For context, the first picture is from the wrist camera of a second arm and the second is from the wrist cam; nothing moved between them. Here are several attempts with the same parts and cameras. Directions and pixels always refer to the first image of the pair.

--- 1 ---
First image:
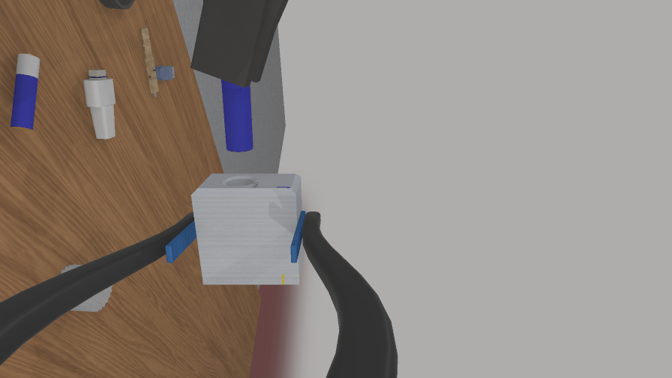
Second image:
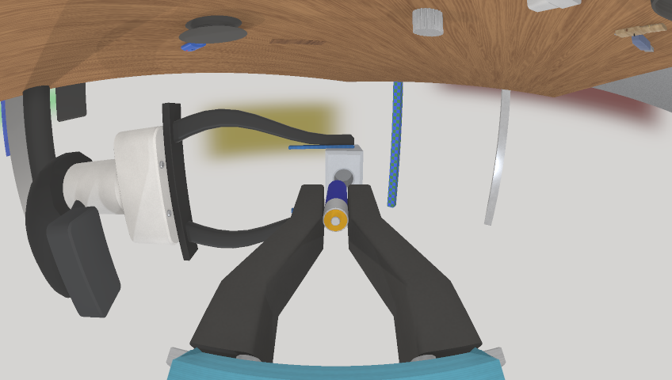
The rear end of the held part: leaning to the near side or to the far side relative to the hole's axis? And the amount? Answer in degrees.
near side, 1 degree
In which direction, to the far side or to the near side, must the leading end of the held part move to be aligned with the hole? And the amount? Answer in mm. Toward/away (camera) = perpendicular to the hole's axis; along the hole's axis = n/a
far side, 4 mm

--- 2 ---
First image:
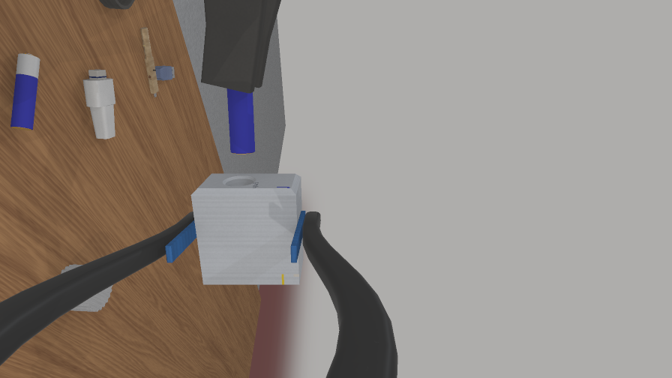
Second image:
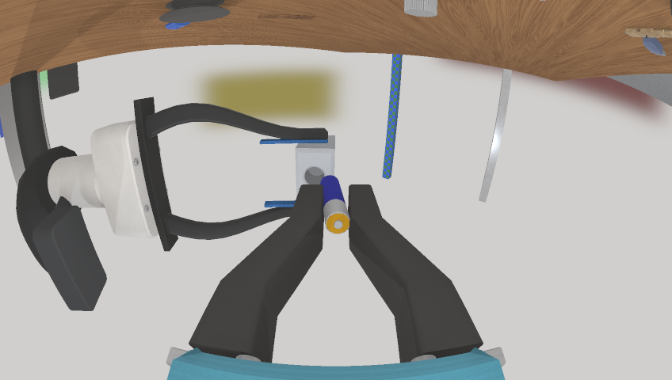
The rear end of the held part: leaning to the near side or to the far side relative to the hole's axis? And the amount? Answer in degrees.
far side, 6 degrees
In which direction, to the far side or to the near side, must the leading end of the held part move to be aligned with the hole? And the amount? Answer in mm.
near side, 9 mm

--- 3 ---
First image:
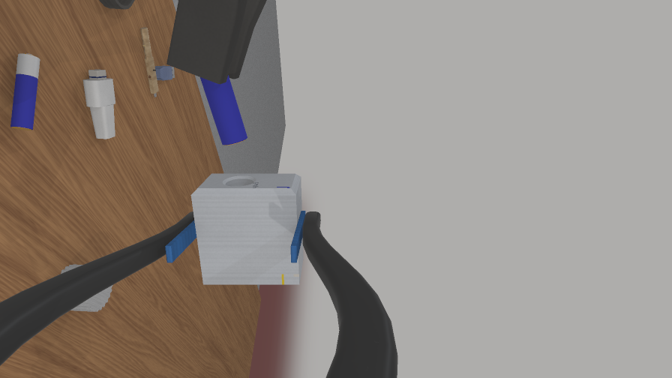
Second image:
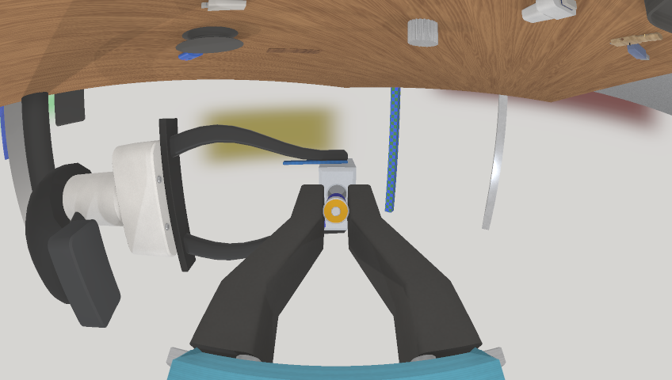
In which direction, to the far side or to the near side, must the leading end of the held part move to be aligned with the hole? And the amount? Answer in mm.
0 mm
